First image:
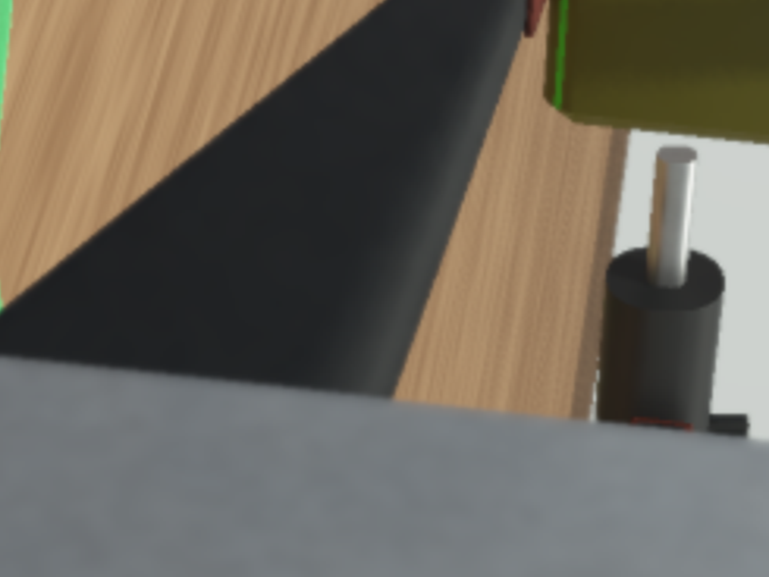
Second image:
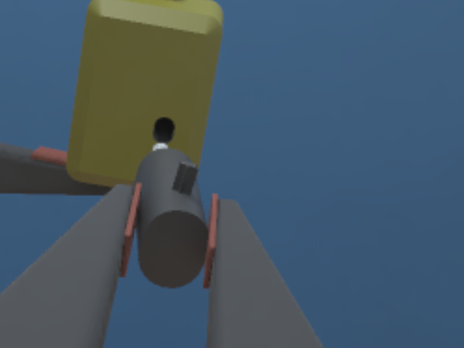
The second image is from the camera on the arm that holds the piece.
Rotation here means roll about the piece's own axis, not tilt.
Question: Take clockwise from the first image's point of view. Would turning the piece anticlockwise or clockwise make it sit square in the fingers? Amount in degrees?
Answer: 9 degrees clockwise

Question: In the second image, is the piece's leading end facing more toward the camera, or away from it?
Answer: away
